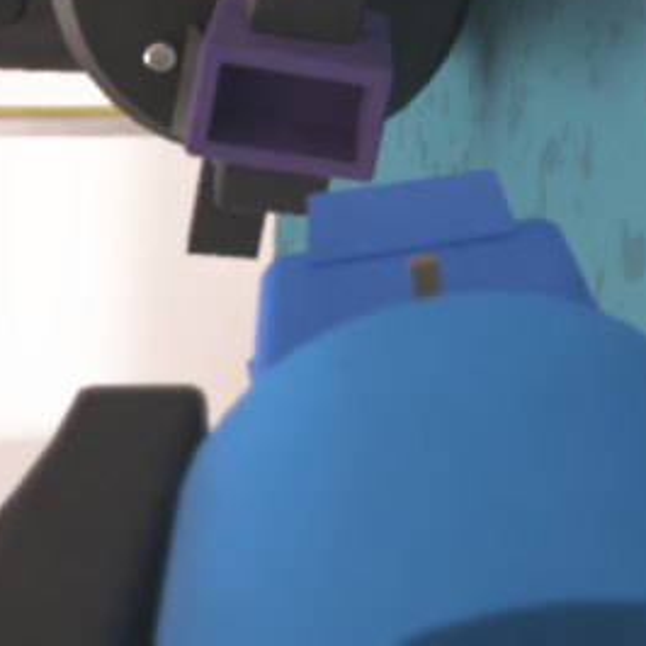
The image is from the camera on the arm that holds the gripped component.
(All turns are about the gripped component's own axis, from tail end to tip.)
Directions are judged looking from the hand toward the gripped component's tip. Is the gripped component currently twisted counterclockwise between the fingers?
Yes

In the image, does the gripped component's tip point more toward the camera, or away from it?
Away
